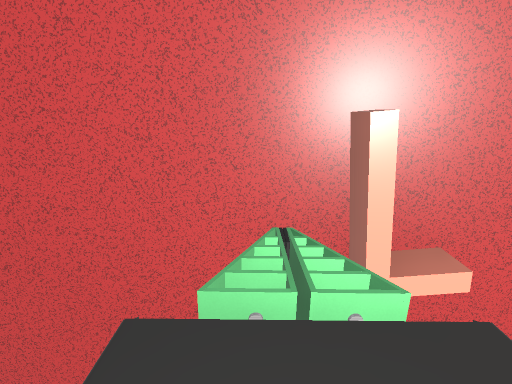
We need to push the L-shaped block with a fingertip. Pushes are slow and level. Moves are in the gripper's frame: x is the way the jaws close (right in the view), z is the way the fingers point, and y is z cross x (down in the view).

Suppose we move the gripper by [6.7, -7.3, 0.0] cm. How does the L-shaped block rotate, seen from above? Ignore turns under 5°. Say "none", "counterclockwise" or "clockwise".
clockwise
